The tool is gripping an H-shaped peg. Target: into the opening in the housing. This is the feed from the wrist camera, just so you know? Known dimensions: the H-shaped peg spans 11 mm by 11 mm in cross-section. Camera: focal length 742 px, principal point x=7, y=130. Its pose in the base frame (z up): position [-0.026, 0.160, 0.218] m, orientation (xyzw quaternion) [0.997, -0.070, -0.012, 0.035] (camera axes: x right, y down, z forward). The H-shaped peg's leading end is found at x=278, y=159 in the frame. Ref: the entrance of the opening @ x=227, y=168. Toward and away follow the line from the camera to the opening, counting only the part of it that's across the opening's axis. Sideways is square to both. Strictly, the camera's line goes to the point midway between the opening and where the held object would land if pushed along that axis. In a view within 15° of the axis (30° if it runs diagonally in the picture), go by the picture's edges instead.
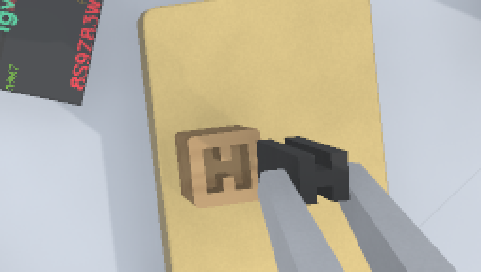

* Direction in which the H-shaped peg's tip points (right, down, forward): [-0.02, -0.12, 0.99]
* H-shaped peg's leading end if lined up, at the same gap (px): x=230, y=170
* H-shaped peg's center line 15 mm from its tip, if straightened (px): x=300, y=166
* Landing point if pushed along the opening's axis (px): x=274, y=158
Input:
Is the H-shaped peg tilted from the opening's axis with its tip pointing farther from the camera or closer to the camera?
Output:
Closer
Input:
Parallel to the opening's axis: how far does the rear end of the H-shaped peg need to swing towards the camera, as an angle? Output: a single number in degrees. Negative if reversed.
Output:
3
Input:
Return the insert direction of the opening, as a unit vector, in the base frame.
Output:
[0.00, 0.00, -1.00]
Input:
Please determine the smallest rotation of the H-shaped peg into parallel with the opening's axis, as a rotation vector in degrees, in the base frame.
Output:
[-3, -2, 0]
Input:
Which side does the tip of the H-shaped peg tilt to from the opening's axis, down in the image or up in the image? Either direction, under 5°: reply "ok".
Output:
ok
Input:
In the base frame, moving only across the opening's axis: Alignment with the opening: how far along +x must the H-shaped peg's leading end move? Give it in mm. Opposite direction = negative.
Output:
-12
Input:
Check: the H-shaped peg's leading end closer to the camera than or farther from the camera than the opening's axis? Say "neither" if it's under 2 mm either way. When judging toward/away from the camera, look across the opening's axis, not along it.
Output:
Farther
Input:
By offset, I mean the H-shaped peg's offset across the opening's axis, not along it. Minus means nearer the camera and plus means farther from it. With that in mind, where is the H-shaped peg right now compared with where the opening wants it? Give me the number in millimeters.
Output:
+10 mm
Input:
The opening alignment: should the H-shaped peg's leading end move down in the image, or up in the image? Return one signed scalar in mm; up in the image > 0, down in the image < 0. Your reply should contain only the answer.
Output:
-7
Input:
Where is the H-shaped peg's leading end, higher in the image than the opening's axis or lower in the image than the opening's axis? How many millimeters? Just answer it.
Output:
7 mm higher
